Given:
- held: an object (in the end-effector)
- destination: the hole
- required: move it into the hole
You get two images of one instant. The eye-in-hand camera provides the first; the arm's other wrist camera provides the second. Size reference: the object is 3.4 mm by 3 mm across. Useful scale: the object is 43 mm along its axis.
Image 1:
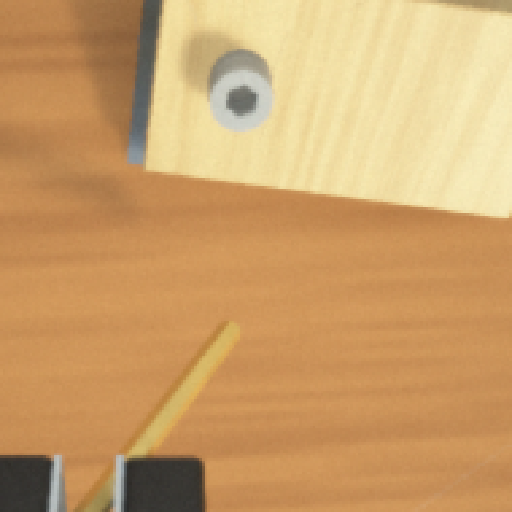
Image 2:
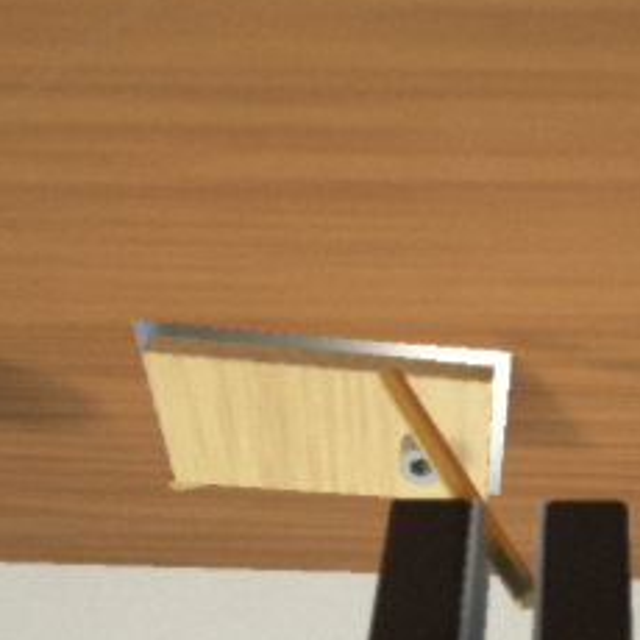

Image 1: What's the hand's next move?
Swing the object's rear end 26° right and 6° to the far side, pivoting on its tip. Roll it 6° clockwise, as seen from its rear end. Shift the object 2 mm right and 26 mm to the near side. Then push it straight in.
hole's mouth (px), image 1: (241, 101)
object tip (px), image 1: (230, 329)
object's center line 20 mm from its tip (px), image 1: (162, 418)
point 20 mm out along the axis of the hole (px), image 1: (246, 199)
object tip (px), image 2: (389, 375)
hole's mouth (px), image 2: (421, 468)
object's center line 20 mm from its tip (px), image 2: (449, 470)
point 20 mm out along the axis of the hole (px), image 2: (410, 560)
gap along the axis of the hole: 11 mm
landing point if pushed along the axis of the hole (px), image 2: (397, 328)
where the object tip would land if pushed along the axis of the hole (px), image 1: (229, 279)

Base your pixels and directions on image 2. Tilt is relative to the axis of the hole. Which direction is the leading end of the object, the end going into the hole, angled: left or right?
left

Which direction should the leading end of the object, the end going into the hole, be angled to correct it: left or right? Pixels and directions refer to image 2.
right
